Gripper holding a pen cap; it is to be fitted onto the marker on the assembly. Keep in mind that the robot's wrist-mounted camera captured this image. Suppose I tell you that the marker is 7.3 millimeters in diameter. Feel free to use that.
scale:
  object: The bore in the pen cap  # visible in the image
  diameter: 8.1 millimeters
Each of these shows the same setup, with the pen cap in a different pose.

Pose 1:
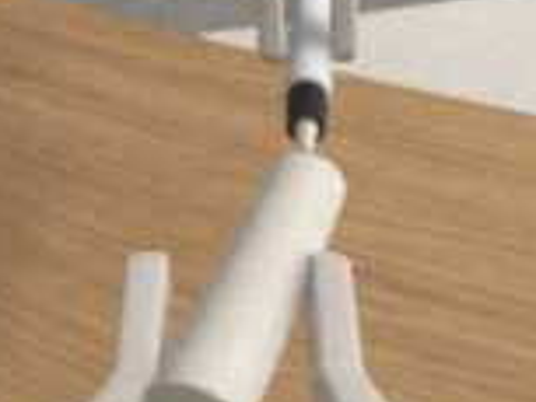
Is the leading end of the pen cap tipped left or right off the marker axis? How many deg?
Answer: Right, 14 degrees
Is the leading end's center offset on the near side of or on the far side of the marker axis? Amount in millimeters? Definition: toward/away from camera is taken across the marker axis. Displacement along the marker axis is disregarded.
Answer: Near side, 3.4 mm
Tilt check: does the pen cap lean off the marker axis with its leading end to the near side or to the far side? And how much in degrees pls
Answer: Far side, 1 degree
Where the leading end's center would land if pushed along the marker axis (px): (308, 135)

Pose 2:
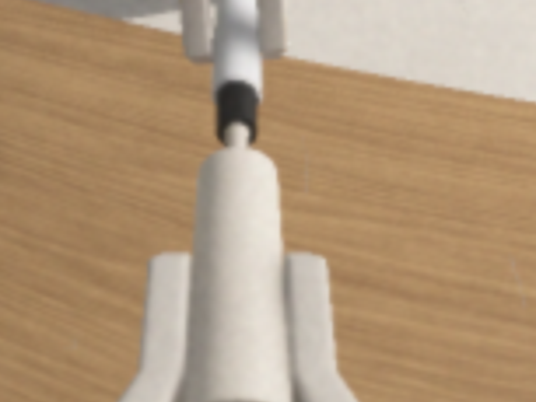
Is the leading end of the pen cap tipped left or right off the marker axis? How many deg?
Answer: 0 degrees
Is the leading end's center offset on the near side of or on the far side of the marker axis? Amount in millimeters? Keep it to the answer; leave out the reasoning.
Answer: Near side, 1.9 mm
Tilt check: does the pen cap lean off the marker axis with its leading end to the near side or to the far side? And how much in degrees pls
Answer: Far side, 2 degrees
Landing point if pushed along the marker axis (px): (237, 149)

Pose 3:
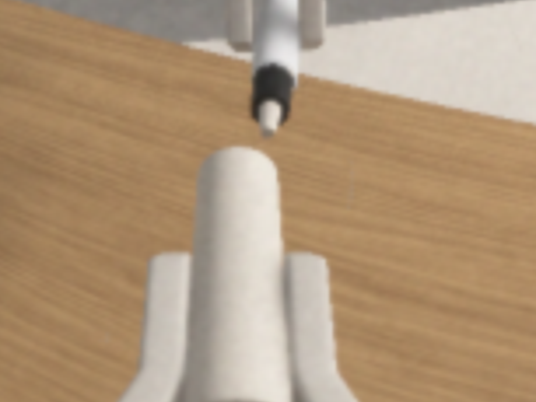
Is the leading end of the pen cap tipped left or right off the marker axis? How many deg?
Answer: Left, 5 degrees
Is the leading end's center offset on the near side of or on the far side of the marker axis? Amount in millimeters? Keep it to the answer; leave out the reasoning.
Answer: Near side, 0.4 mm
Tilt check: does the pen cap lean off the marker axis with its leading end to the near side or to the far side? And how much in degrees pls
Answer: Near side, 2 degrees
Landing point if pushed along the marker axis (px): (245, 127)

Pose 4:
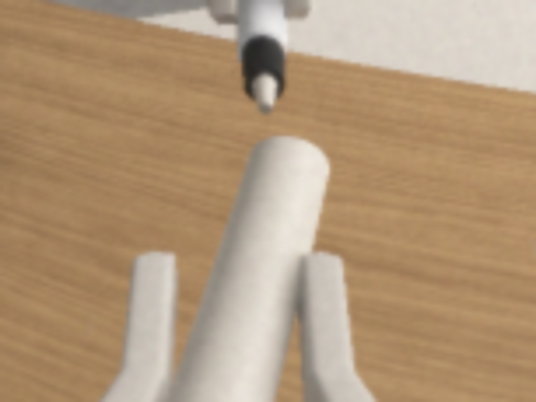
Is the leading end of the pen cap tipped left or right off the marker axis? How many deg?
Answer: Right, 14 degrees
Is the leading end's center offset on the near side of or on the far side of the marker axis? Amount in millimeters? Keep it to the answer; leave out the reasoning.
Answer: Far side, 3.3 mm
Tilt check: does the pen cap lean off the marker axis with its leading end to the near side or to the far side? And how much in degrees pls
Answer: Near side, 9 degrees
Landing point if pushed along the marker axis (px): (285, 125)

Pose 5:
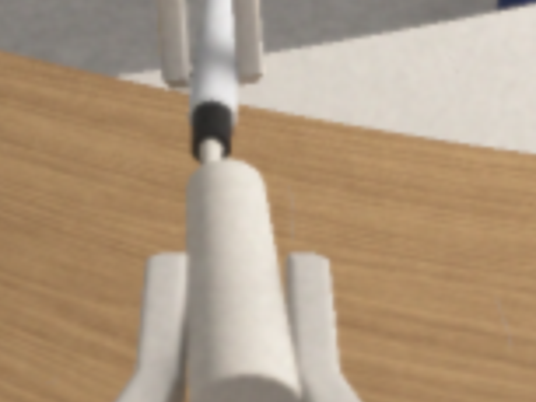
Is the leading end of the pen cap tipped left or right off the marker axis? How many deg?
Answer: Left, 3 degrees
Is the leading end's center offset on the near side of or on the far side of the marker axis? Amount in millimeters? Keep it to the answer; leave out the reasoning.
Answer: Near side, 2.0 mm
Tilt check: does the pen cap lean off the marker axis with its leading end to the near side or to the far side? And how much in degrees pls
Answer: Far side, 4 degrees
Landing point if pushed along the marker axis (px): (225, 162)

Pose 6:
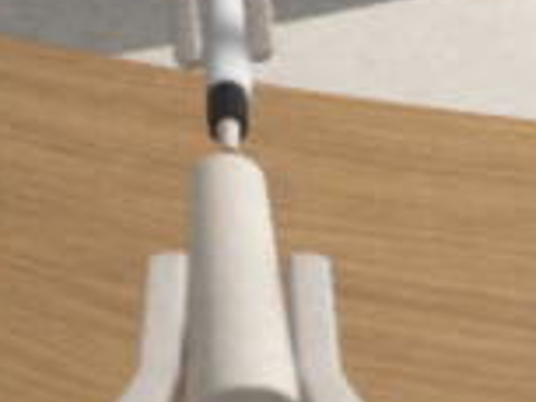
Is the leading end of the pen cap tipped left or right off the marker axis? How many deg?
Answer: Left, 2 degrees
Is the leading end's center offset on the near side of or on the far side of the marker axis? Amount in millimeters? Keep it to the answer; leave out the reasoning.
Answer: Near side, 1.5 mm
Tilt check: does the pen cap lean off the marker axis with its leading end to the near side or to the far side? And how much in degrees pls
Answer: Far side, 2 degrees
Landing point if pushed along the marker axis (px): (223, 143)

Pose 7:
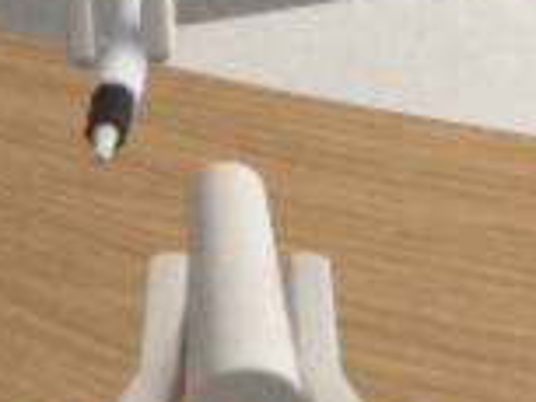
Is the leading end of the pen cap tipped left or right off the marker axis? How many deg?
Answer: Left, 2 degrees
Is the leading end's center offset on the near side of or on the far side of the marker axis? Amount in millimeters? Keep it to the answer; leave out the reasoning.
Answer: Far side, 1.5 mm
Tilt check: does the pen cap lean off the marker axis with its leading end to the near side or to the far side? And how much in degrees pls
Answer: Far side, 8 degrees
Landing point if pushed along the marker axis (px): (224, 184)
